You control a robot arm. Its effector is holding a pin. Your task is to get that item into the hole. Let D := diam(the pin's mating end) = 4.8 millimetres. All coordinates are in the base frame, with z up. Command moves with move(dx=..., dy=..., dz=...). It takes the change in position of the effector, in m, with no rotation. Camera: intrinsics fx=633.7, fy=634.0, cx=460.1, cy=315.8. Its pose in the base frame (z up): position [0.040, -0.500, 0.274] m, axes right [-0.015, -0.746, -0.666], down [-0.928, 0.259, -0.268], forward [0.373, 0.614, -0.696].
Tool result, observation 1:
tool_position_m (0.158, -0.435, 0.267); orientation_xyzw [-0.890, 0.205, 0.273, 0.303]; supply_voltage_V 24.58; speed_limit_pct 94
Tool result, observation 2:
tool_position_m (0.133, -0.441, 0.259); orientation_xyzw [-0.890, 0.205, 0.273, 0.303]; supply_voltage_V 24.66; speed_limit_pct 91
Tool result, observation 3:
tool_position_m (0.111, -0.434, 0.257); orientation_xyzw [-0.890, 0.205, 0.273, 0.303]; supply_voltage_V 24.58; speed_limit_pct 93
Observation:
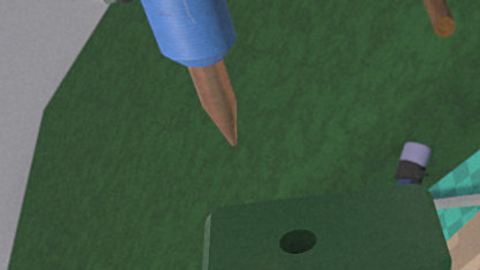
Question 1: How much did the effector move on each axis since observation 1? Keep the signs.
(-0.047, 0.001, -0.010)
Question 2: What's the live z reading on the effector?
0.257 m
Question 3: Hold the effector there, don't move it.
move(dx=0.000, dy=0.000, dz=0.000)
